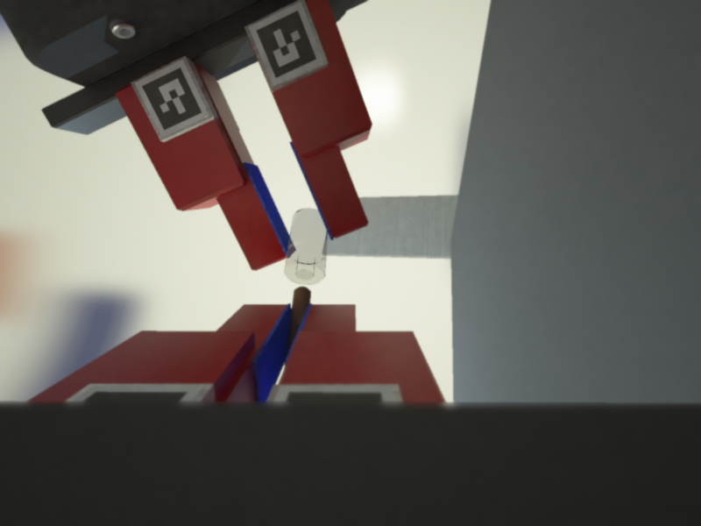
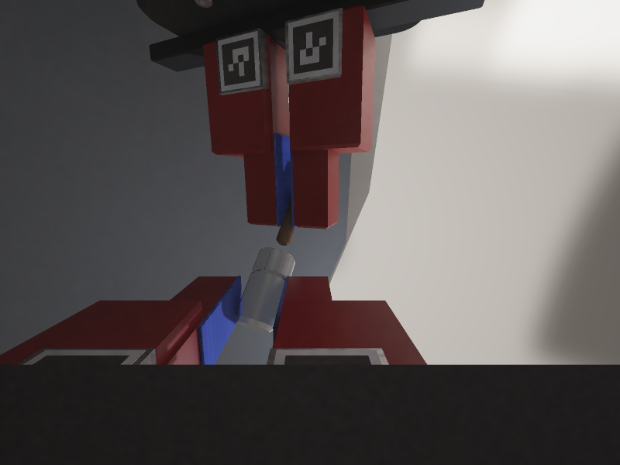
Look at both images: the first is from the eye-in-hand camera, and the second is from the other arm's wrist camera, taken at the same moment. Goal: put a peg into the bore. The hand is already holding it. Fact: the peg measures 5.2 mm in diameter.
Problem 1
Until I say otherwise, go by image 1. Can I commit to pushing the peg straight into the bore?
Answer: Yes. It's lined up and straight, so slide it straight in.
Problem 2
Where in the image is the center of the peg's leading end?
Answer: (302, 289)
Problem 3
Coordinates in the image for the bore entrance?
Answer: (304, 275)
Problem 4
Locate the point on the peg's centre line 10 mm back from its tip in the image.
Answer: (299, 319)
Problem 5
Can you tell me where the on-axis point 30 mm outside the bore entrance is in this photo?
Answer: (294, 374)
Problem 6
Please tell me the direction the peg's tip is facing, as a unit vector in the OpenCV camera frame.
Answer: [0.00, -0.82, 0.57]
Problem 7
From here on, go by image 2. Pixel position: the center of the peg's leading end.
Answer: (282, 243)
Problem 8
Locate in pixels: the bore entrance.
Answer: (277, 256)
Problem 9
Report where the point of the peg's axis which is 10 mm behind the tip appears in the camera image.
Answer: (290, 219)
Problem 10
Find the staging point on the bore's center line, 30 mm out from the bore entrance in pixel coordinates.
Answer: (301, 188)
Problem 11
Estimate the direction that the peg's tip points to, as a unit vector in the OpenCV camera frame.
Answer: [-0.25, 0.84, -0.48]
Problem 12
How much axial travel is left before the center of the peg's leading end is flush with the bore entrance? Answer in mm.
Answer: 5.0 mm
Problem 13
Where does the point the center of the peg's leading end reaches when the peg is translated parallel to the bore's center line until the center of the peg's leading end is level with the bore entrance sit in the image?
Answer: (278, 256)
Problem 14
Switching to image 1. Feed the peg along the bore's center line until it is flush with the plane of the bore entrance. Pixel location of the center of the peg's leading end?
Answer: (304, 274)
